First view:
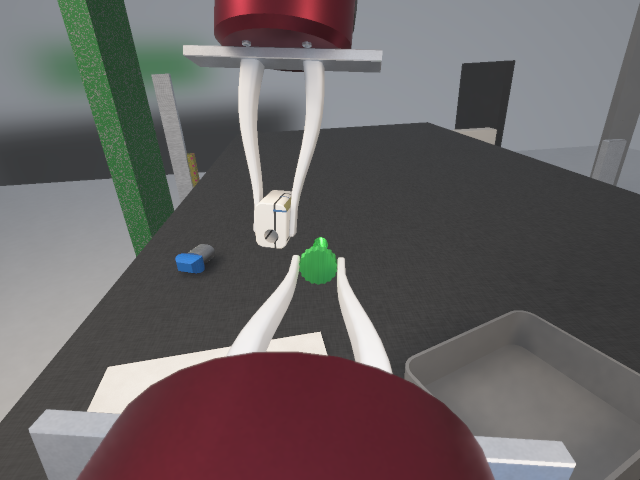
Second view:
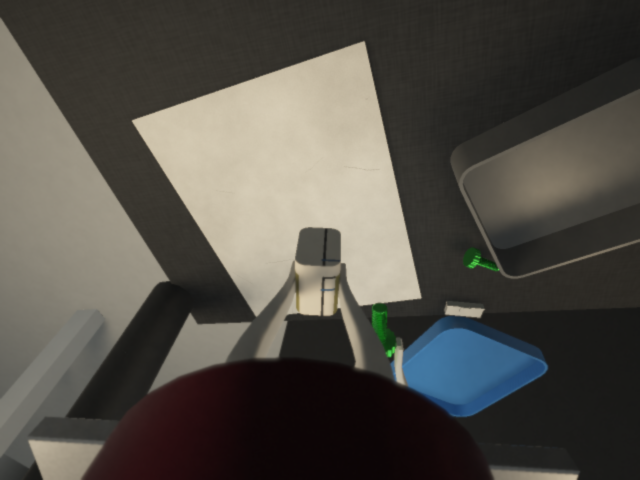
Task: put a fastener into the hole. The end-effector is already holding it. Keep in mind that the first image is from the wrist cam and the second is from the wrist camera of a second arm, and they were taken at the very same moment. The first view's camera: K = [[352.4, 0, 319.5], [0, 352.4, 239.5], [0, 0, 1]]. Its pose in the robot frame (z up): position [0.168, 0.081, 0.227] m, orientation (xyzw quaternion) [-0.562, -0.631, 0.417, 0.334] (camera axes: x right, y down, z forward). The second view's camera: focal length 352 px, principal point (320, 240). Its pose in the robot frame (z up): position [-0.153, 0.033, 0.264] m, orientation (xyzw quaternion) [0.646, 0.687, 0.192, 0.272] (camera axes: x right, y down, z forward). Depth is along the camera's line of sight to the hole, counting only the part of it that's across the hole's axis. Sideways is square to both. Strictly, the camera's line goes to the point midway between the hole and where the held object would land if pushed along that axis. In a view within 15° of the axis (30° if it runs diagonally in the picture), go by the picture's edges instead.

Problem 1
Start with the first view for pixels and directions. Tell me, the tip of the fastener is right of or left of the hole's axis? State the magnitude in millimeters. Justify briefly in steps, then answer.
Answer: Tip at (320, 243), hole at (271, 236)
Gap along the axis ≈ 10.7 mm
Pushed straight in, it lands at (323, 236)
Its miss has a component of 45.5 px right
Scale that way ≈ 1.65 px/mm
Offset = 45.5 / 1.65 = 27.6 mm
So: 27.6 mm right
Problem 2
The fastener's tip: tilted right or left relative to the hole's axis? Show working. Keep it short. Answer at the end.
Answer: Tip at (320, 243)
30 mm back along its center line: (318, 267)
If it were straight, that would be at (311, 267)
The difference has a component of 5.6 px right
At about 2.01 px/mm, that's 5.6 / 2.01 = 2.8 mm
Its back end leans asin(2.8 / 30) = 5° that way, so its tip points left
So: left
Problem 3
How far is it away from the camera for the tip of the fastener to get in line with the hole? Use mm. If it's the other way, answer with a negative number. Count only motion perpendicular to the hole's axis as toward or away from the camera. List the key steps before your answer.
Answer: The first view: tip at (320, 243), hole at (271, 236)
The second view: tip at (379, 307), hole at (318, 285)
Let g be the gap along the axis, d the offset away from the first view's camera, and s the offset to the right in the first view
s ≈ 27.6 mm
In the first view it looks -13.1 mm out along the axis: 0.46 g + 0.88 d - 0.12 s = -13.1
In the second view it looks 10.5 mm out along the axis: 0.73 g - 0.62 d - 0.28 s = 10.5
Solving: g = 10.8 mm, d = -16.7 mm
So: 16.7
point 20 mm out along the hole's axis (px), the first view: (261, 249)
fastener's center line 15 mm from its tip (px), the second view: (379, 326)
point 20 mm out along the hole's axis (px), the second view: (318, 312)
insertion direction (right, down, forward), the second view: [0.02, -0.81, -0.58]
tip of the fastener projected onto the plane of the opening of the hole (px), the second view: (382, 292)
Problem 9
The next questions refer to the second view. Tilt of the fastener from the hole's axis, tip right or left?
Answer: left
